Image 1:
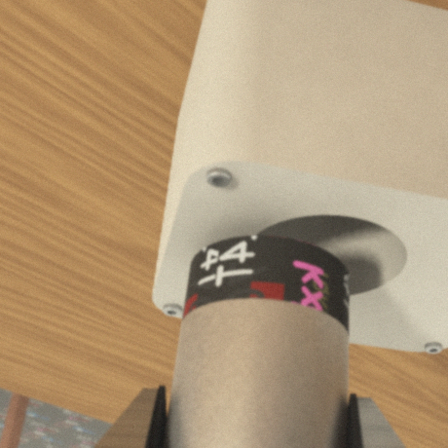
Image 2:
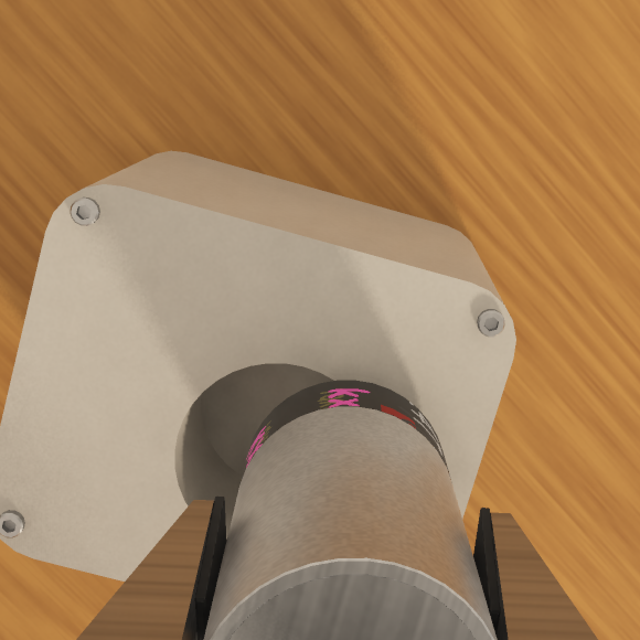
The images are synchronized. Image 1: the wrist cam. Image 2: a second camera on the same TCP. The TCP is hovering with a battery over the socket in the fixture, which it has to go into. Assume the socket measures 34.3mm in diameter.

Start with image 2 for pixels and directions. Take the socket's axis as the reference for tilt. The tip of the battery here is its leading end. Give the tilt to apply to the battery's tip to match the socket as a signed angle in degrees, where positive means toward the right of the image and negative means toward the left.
+2°
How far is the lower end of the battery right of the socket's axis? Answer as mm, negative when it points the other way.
12
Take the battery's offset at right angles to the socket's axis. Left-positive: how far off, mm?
-12 mm
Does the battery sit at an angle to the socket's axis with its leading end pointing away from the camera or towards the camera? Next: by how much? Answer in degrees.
2° away
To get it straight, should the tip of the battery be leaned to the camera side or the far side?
Lean it 2° to the camera side.
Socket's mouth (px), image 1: [325, 259]
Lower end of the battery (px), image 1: [269, 274]
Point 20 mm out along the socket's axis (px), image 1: [326, 348]
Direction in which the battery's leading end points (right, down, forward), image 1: [0.06, -0.82, 0.56]
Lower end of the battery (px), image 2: [345, 476]
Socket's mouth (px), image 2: [277, 461]
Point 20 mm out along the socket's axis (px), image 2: [264, 515]
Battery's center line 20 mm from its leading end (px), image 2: [346, 531]
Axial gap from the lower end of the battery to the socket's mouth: 4 mm
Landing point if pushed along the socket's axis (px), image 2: [346, 465]
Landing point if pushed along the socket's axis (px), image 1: [270, 256]
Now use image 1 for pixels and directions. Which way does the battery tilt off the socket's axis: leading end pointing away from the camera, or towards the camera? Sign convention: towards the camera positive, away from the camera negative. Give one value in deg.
1
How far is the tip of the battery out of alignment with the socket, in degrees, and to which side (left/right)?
2 degrees, right
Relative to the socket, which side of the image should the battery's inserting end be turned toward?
Left
